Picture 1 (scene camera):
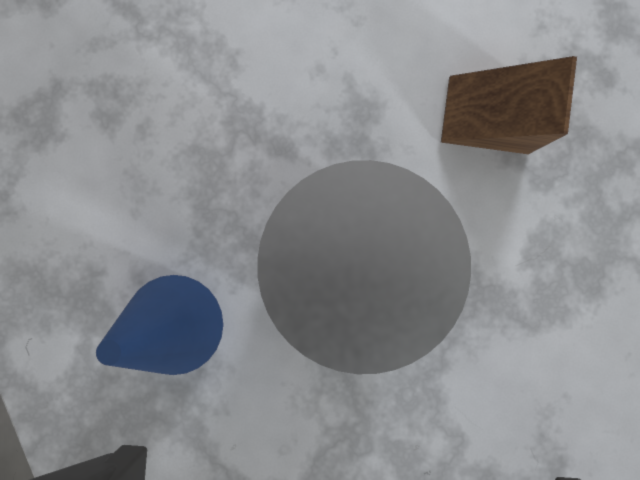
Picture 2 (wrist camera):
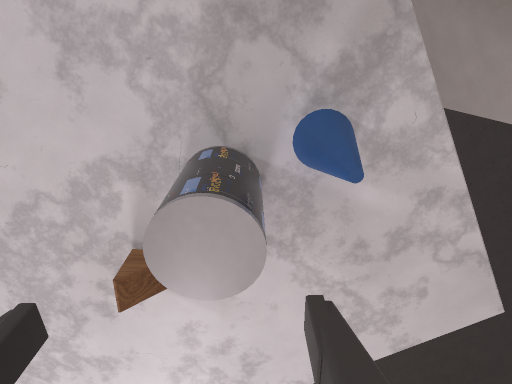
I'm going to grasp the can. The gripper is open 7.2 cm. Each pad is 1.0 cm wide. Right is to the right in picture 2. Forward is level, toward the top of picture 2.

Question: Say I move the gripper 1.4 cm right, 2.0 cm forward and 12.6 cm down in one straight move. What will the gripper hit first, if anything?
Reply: Nothing

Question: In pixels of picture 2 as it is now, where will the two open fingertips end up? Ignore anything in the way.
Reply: (181, 139) and (296, 136)

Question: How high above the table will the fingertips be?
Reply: 7.5 cm

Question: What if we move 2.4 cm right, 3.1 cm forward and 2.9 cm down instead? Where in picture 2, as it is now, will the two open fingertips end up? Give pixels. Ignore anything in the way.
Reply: (149, 178) and (369, 172)

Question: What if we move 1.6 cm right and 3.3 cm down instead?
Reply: (139, 251) and (331, 246)

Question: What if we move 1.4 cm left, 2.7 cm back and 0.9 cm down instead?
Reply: (39, 358) and (253, 352)

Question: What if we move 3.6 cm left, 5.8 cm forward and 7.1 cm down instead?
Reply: (23, 80) and (197, 76)
